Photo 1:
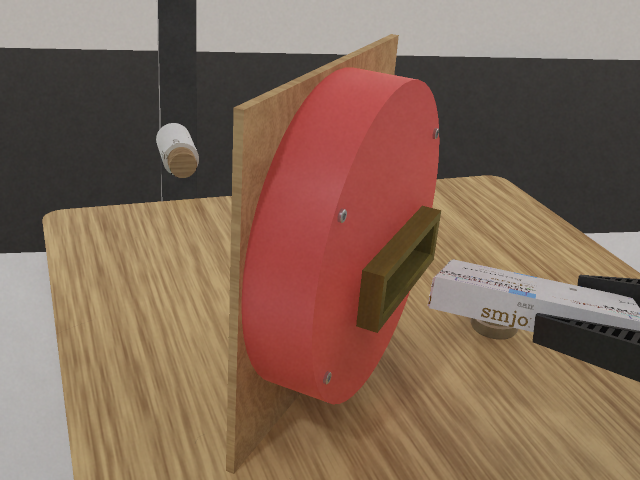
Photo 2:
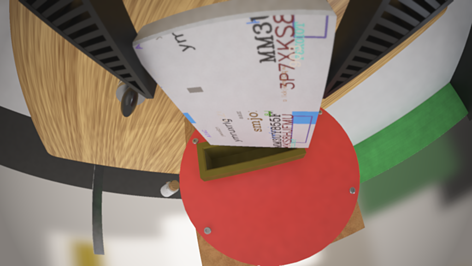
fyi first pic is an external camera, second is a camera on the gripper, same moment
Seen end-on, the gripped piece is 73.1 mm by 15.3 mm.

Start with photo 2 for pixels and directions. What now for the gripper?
Swing the gripped piece's tail end 7 degrees right, pivoting on its leading end. Turn it 20 degrees counterclockwise, as seen from its tail end. Shift the gripped piece 7.4 mm left. Then slide it straight in.
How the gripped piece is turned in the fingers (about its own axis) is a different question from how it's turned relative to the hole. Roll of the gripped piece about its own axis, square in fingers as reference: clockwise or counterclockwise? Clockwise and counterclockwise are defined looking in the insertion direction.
clockwise
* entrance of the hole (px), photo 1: (411, 267)
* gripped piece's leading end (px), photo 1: (439, 281)
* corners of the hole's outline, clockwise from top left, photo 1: (436, 224), (431, 254), (383, 316), (387, 282)
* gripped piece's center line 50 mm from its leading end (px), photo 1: (538, 303)
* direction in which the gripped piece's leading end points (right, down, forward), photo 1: [-0.95, -0.20, 0.25]
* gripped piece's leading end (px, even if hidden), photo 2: (258, 137)
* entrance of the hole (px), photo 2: (249, 148)
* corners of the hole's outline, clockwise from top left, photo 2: (203, 148), (289, 128), (297, 148), (206, 169)
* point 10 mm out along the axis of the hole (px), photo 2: (249, 143)
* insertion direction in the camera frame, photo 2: [0.12, 0.48, 0.87]
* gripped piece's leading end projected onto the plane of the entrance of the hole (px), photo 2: (258, 147)
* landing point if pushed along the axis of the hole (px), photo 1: (407, 272)
